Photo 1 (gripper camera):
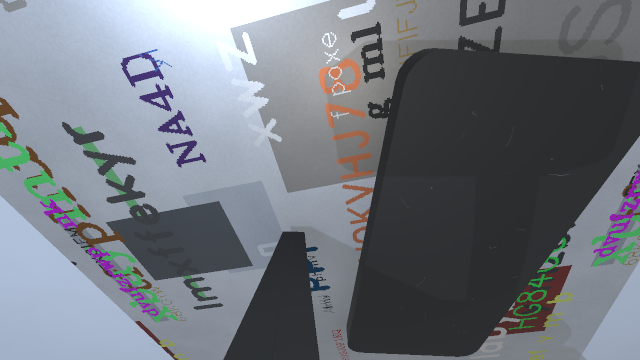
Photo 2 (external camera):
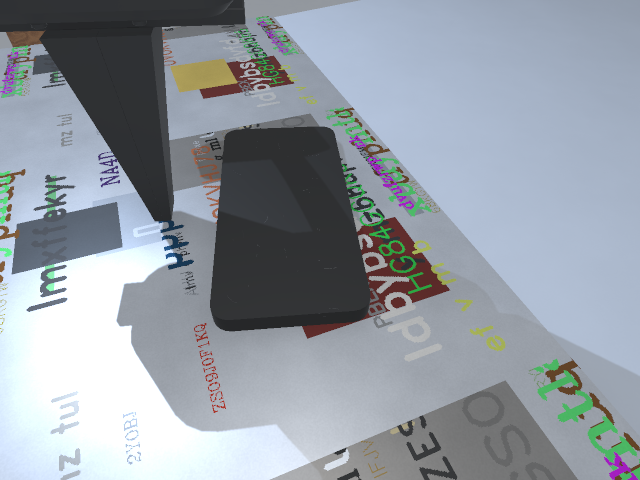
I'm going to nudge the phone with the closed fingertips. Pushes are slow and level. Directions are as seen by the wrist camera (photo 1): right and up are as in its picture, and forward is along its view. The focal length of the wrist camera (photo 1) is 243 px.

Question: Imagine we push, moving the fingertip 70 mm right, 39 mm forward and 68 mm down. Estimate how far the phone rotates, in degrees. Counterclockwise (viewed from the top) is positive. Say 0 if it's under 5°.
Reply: 26

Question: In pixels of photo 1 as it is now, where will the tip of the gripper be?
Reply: [422, 343]
